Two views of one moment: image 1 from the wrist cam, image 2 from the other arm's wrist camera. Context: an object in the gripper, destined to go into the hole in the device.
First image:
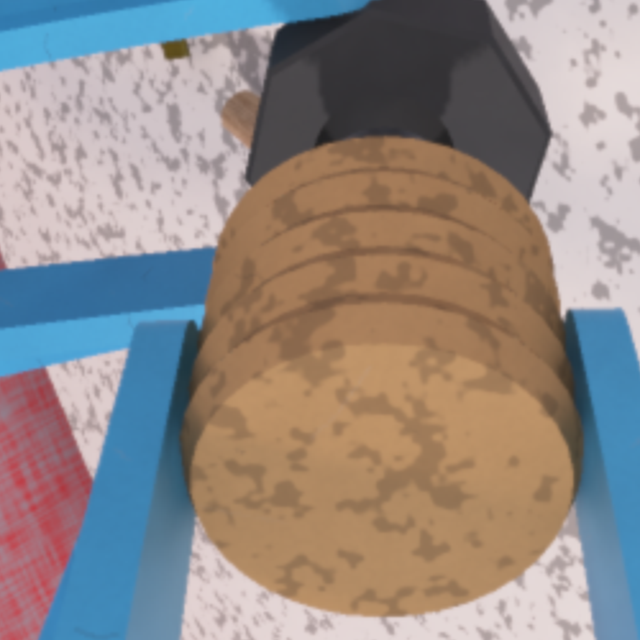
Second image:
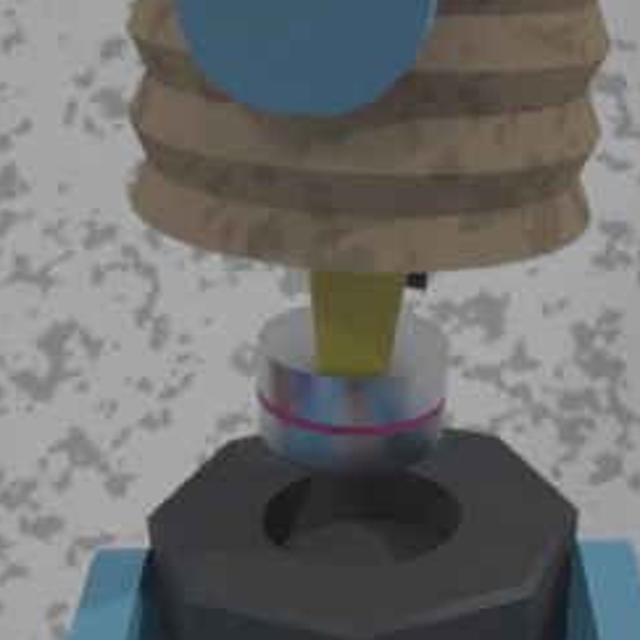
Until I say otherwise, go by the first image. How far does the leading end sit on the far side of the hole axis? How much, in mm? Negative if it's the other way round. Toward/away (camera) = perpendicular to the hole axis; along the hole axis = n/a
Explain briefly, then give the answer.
The first image: leading end at [384, 182], hole at [384, 159]
The second image: leading end at [349, 432], hole at [361, 514]
Let g be the gap along the axis, d the offset away from the first image's camera, and s the offset to the right in the first image
s ≈ 0.0 mm
In the first image it looks 2.8 mm out along the axis: 0.43 g + 0.9 d = 2.8
In the second image it looks 7.2 mm out along the axis: 0.86 g - 0.09 d + 0.5 s = 7.2
Solving: g = 8.3 mm, d = -0.8 mm
=> -0.8
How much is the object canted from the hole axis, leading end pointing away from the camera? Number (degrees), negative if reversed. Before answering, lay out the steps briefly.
If it were straight, the object would be seen about 27° from end-on
It's seen about 31° from end-on
Its rear end leans 31 - 27 = 4° further from the camera, so its leading end points nearer to the camera
=> -4
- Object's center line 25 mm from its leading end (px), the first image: [383, 303]
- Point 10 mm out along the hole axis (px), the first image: [384, 195]
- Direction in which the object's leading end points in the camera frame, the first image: [-0.01, -0.64, 0.77]
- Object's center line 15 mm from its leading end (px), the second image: [357, 272]
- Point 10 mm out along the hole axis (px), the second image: [358, 415]
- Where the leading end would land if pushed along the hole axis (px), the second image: [352, 513]
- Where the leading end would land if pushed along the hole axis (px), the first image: [384, 153]
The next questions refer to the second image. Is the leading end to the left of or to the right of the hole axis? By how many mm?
Left, 0.8 mm
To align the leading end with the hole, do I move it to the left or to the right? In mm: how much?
Right, 0.8 mm
